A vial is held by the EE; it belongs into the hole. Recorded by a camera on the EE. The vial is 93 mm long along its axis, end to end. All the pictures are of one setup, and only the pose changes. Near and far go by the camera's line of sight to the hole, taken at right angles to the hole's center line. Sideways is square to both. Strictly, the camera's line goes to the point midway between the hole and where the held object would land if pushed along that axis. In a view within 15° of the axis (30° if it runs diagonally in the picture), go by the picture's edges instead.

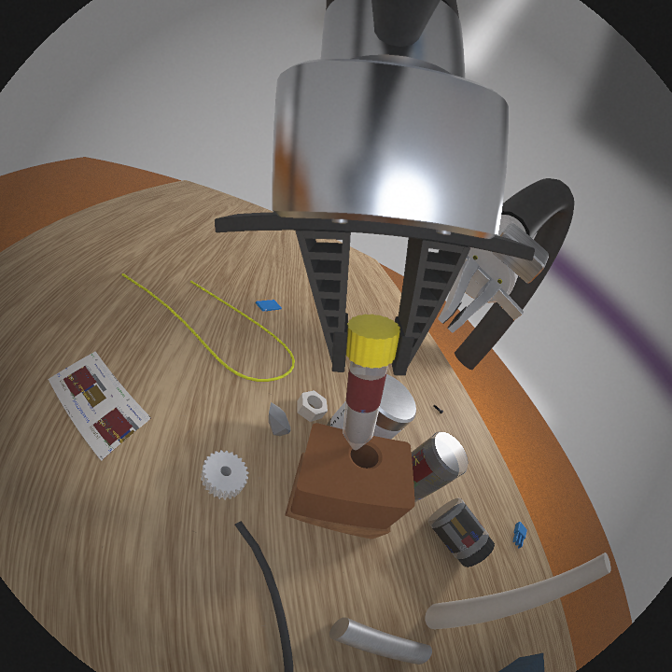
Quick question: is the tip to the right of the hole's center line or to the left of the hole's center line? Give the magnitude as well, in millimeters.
8 mm left
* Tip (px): [355, 447]
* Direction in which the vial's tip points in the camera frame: [-0.04, 0.86, 0.50]

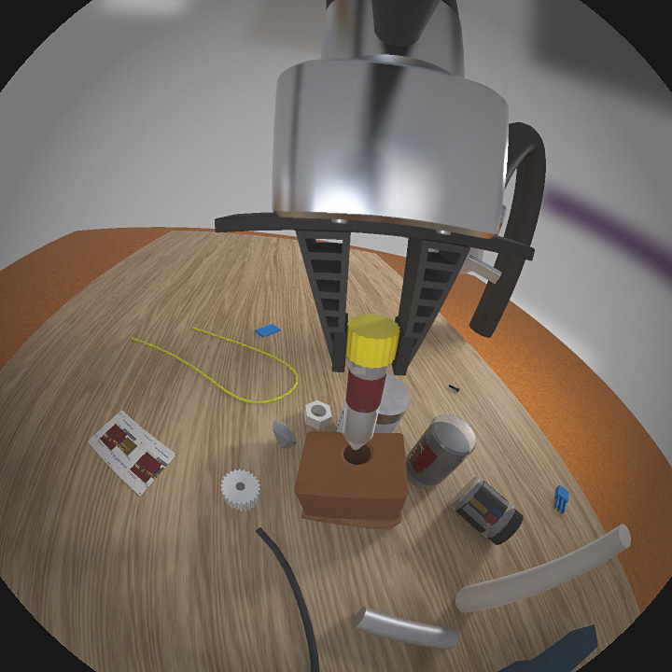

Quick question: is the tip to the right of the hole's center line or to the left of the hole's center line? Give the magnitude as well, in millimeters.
1 mm left
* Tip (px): [355, 447]
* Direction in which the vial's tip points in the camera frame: [-0.04, 0.86, 0.50]

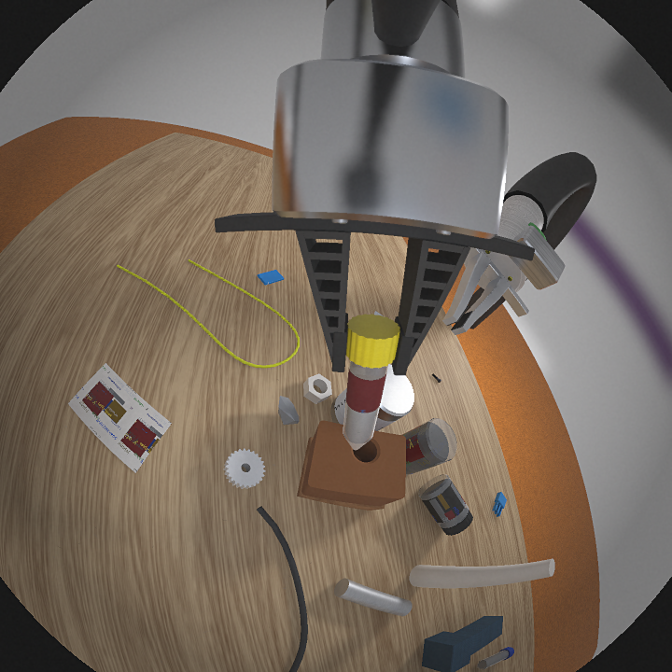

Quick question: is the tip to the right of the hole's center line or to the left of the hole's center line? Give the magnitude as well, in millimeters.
15 mm left

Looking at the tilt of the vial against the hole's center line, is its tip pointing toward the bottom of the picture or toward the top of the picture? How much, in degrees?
15.5 deg down
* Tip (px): [355, 447]
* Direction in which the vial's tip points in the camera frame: [-0.04, 0.86, 0.50]

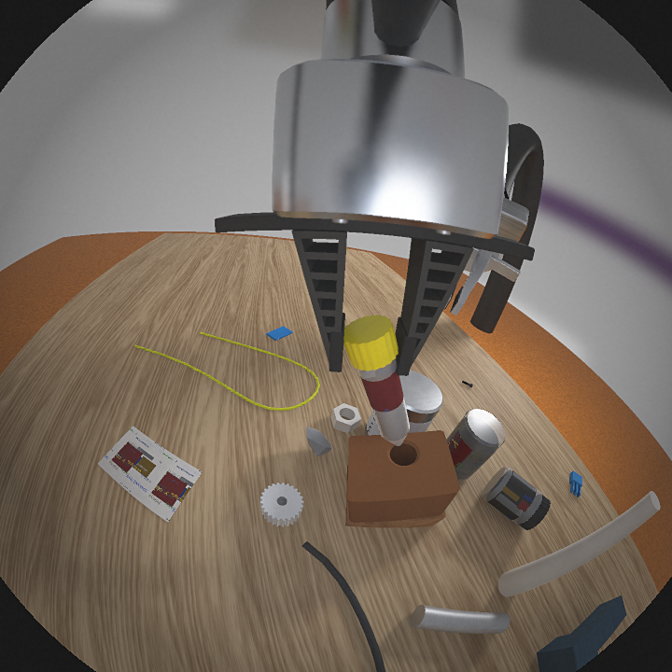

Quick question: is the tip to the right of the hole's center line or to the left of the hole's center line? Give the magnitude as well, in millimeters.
5 mm left
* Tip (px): [398, 443]
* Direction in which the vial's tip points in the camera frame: [0.31, 0.82, 0.48]
